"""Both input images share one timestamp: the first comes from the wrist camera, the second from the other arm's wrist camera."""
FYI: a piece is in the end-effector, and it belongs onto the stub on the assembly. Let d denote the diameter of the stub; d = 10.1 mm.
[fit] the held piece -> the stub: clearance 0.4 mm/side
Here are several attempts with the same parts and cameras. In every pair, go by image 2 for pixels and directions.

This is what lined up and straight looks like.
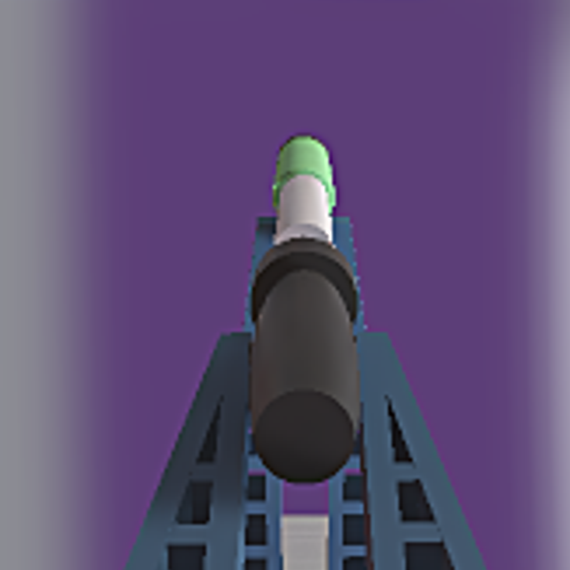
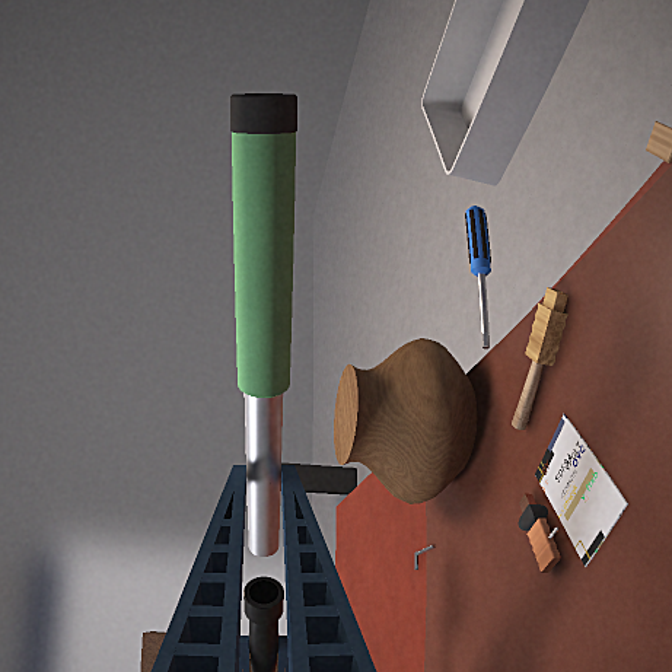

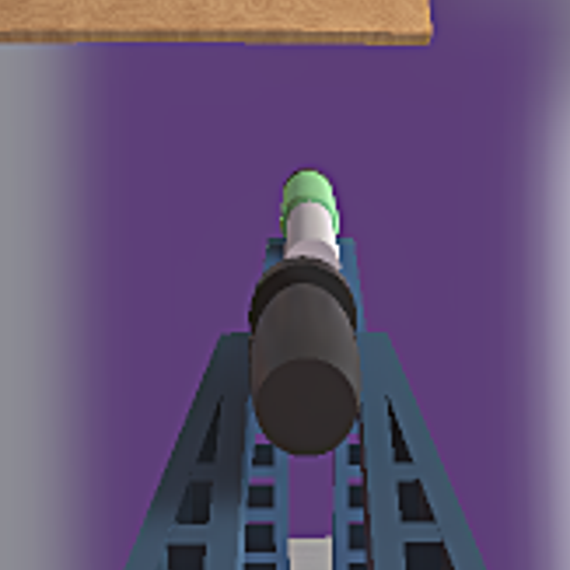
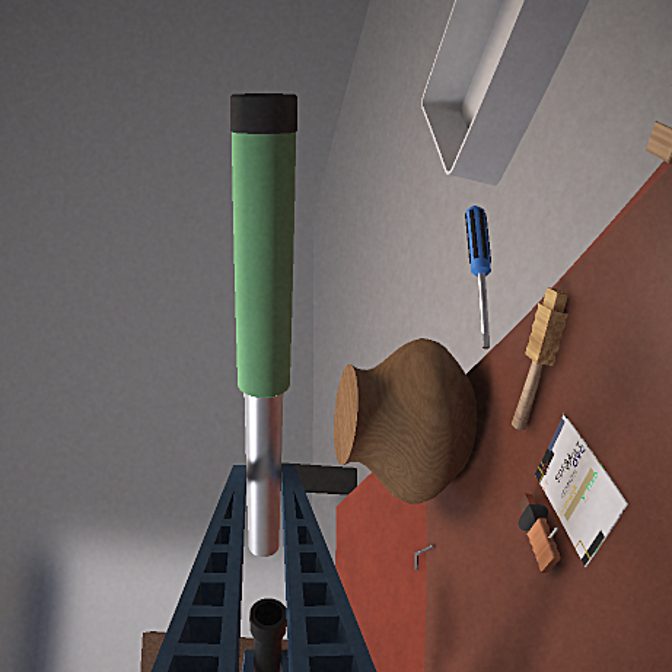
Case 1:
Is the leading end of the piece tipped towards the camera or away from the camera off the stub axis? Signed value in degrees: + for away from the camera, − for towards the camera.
-3
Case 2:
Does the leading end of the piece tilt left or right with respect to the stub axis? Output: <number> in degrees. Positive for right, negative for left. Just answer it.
0
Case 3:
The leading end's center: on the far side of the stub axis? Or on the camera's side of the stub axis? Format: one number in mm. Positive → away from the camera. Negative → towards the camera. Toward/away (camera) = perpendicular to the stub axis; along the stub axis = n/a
+0.8
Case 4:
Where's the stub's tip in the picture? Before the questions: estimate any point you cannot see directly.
[263, 545]
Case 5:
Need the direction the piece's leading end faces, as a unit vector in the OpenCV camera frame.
[0.00, -0.75, -0.66]
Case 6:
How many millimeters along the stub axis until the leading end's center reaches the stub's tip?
42.2 mm

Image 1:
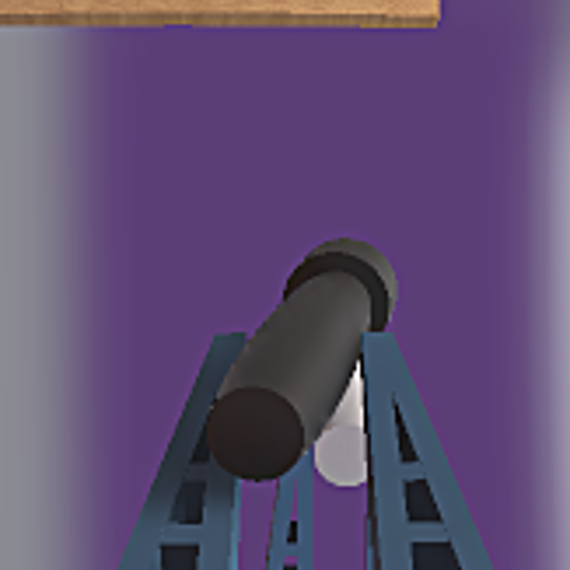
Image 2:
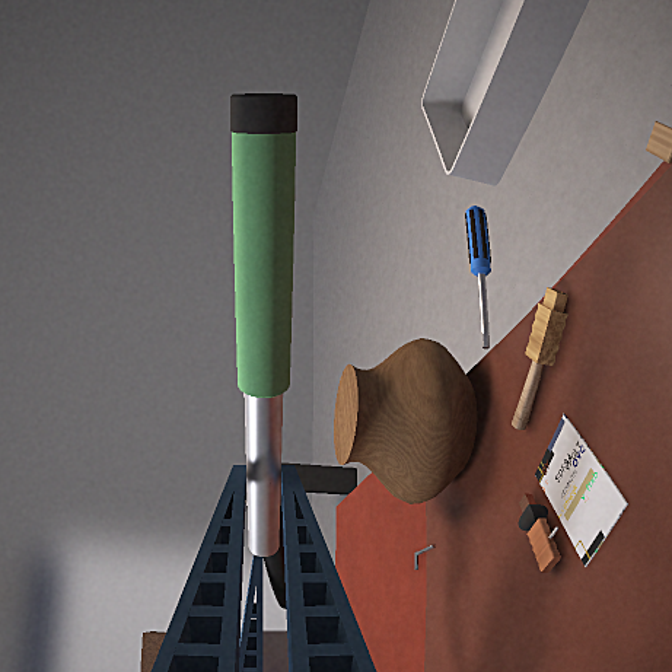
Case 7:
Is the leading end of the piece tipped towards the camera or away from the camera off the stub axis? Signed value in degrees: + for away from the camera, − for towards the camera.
+1
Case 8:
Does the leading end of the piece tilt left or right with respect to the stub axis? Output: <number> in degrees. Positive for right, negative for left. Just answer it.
-9
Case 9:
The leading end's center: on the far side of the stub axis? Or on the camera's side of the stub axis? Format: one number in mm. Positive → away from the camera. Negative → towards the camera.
+26.3
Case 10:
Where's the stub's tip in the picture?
[263, 545]
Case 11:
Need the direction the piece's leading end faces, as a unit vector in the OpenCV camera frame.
[-0.16, -0.78, -0.61]
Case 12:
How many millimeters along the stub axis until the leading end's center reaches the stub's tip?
1.8 mm

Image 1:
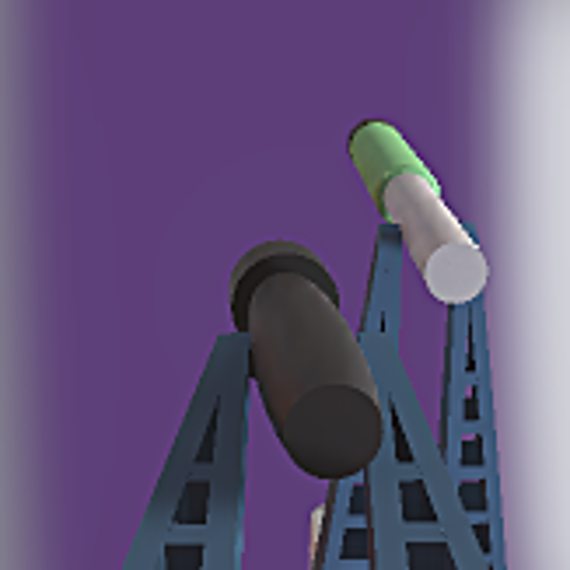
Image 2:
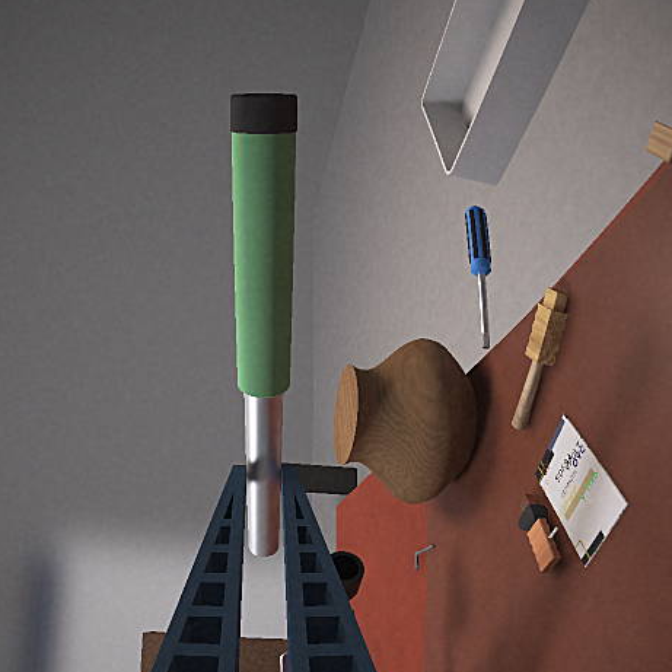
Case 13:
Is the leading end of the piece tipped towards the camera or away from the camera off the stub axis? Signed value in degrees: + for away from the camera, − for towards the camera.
-3
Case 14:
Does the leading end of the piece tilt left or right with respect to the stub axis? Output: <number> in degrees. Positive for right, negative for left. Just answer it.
+3
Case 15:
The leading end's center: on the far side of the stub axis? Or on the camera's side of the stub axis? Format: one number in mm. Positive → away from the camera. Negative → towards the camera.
+4.8
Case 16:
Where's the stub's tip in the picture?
[263, 545]
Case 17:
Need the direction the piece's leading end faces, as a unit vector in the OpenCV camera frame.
[0.05, -0.74, -0.67]
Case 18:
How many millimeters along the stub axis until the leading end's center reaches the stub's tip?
14.0 mm

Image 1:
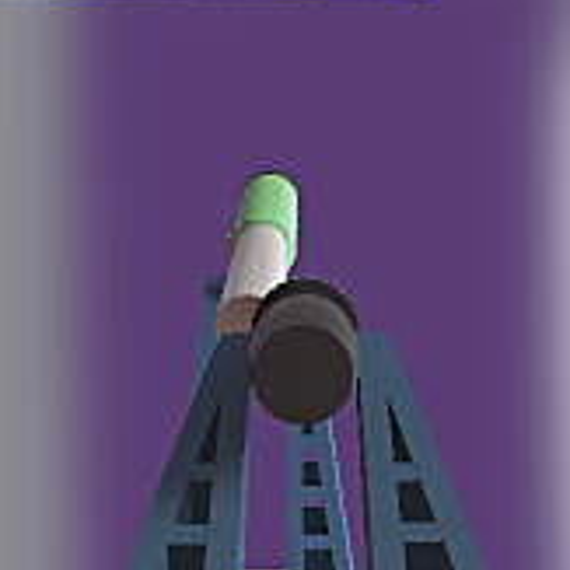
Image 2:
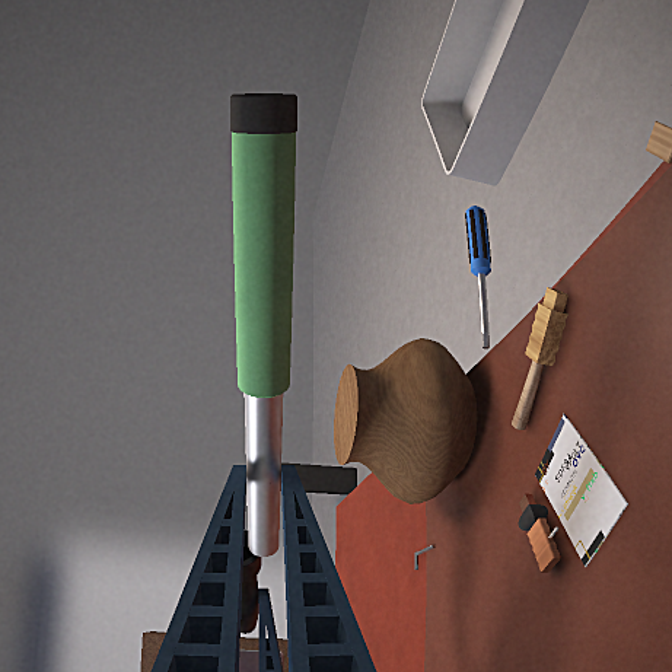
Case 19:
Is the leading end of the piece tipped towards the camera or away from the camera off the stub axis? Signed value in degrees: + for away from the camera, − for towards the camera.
-10
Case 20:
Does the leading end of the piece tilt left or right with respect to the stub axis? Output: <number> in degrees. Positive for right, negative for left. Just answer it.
-1
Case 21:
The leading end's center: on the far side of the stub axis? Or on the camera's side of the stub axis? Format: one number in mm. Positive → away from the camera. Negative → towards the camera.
+0.7
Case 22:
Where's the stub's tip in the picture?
[263, 545]
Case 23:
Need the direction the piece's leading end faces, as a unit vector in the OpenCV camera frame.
[0.00, -0.66, -0.76]
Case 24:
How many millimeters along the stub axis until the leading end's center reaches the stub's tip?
1.6 mm

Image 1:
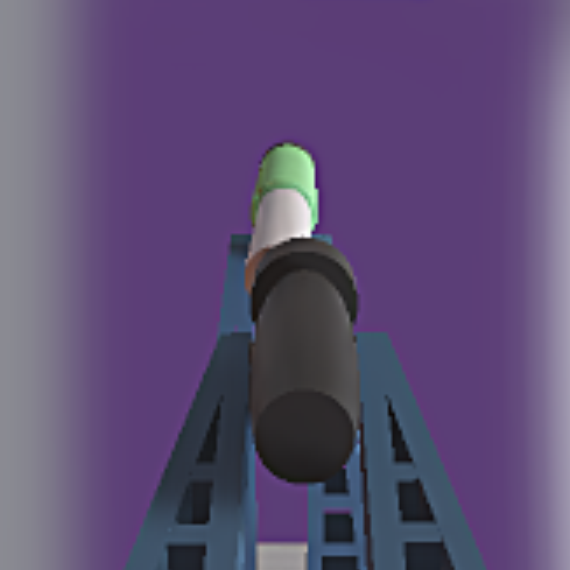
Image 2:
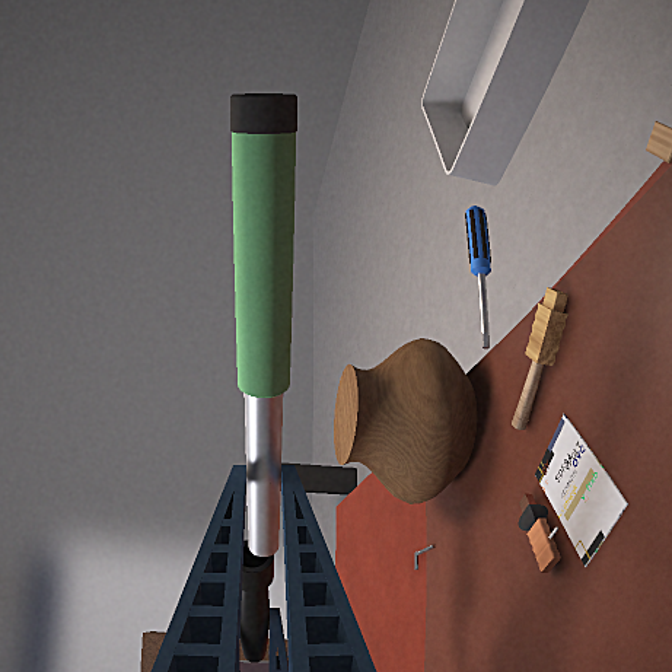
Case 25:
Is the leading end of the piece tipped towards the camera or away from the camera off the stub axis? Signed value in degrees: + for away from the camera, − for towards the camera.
0
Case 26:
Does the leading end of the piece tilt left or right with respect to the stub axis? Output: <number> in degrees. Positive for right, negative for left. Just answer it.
0
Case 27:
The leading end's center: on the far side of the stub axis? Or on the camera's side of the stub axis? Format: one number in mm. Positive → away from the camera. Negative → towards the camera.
-0.1
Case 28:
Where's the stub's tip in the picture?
[263, 545]
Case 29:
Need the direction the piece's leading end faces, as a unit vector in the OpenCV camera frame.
[0.00, -0.78, -0.63]
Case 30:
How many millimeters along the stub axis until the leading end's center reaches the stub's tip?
4.9 mm
